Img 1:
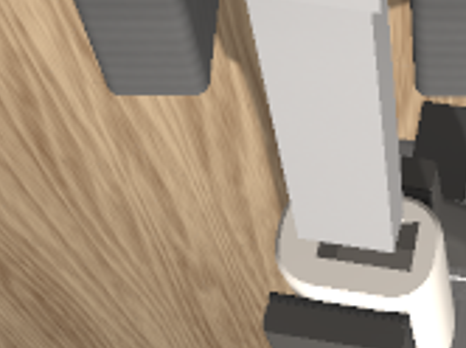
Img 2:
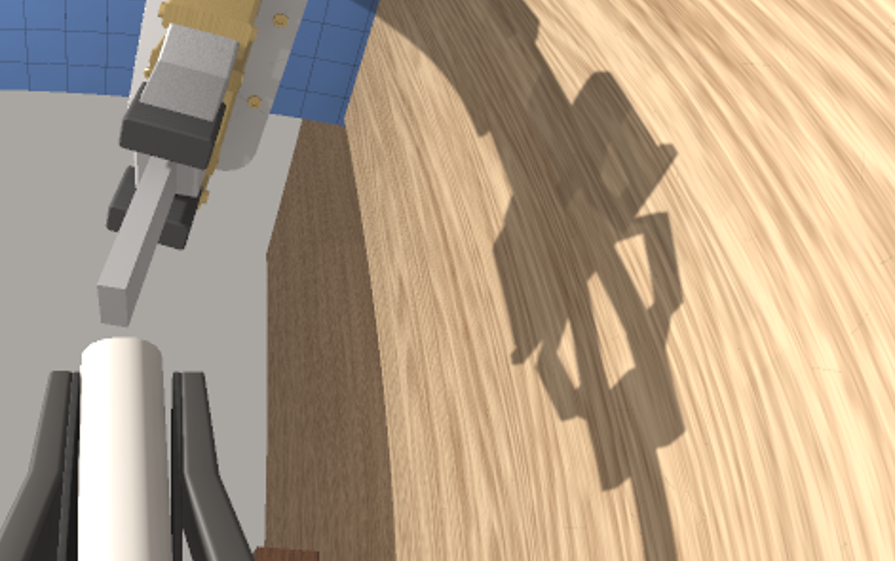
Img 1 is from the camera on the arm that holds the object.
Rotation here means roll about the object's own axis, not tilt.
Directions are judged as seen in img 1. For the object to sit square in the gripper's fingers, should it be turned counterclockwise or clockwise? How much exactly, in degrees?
counterclockwise, 10.0°
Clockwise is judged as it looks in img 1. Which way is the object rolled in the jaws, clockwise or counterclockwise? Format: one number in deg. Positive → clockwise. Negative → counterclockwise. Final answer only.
10.0
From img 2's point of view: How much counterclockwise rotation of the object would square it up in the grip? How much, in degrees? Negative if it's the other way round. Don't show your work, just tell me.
-10.0
